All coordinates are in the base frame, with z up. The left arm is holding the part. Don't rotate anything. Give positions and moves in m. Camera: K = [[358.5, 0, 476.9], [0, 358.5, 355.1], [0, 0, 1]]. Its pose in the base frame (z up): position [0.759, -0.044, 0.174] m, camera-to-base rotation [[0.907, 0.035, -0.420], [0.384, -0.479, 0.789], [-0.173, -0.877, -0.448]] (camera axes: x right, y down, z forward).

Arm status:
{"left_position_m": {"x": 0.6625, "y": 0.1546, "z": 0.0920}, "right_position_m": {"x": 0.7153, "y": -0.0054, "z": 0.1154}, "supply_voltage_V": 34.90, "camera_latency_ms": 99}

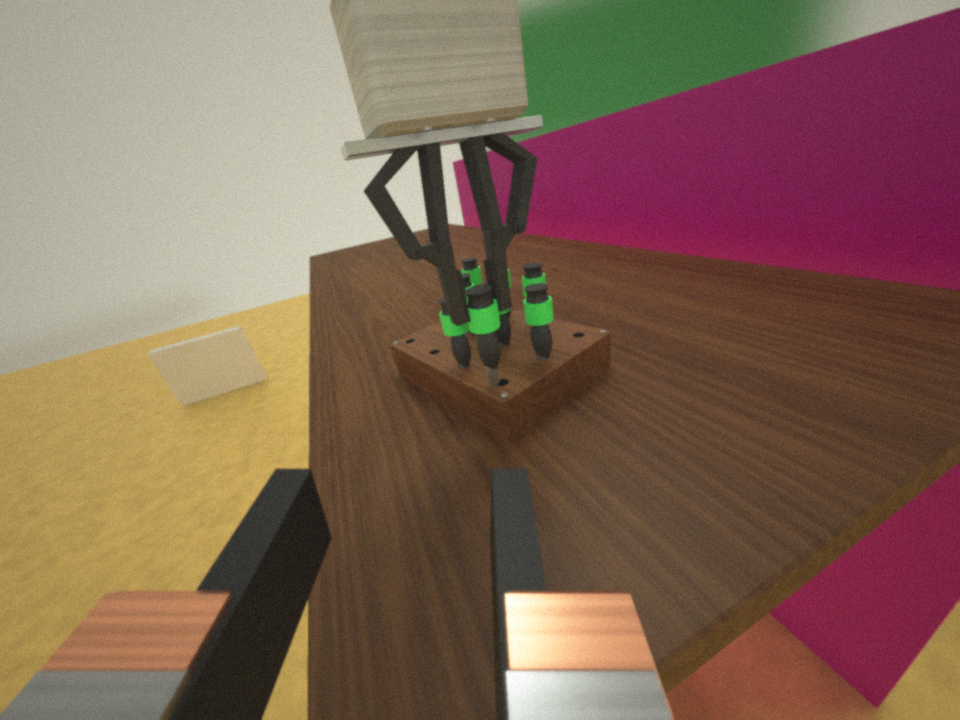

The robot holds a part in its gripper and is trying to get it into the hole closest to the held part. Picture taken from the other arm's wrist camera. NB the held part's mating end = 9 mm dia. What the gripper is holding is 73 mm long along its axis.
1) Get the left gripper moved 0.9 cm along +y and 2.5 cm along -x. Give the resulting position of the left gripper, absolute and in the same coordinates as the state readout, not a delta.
{"x": 0.6375, "y": 0.1636, "z": 0.0920}
